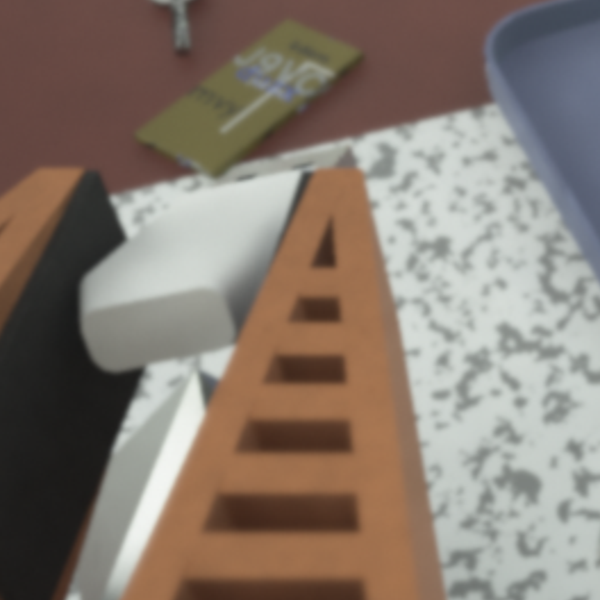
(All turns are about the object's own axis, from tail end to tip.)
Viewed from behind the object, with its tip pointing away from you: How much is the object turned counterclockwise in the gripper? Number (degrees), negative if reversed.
11
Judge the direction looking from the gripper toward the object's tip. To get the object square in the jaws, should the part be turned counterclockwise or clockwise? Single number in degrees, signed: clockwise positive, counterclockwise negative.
11
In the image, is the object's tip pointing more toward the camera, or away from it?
away
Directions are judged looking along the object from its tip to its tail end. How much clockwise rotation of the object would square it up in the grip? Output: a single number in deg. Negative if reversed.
-11
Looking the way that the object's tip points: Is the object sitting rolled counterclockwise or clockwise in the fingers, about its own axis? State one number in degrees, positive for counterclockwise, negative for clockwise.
11
